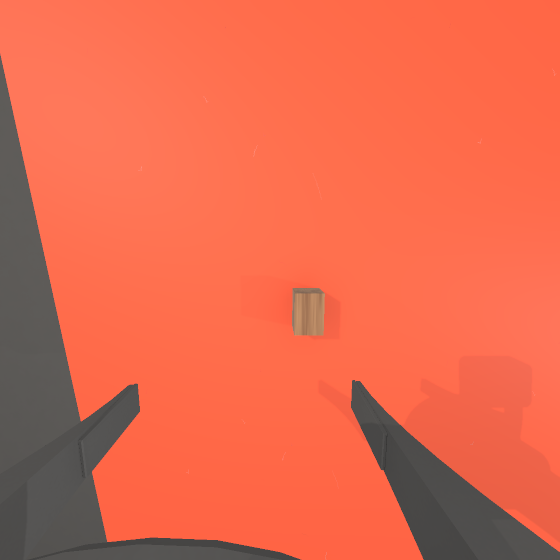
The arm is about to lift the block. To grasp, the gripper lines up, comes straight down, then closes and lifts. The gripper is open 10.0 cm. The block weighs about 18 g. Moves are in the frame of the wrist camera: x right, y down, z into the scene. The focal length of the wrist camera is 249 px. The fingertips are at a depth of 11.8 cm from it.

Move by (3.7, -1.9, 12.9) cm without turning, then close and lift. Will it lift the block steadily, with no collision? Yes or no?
Yes

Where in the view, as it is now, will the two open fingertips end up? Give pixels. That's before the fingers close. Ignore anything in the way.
(251, 316) and (351, 316)

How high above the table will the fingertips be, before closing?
1.1 cm

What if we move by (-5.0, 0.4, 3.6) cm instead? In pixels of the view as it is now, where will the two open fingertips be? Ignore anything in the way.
(90, 375) and (254, 373)

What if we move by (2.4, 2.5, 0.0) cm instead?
(191, 450) and (402, 446)

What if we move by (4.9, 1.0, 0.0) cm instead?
(243, 419) and (452, 415)

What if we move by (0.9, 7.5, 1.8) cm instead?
(174, 520) and (357, 514)
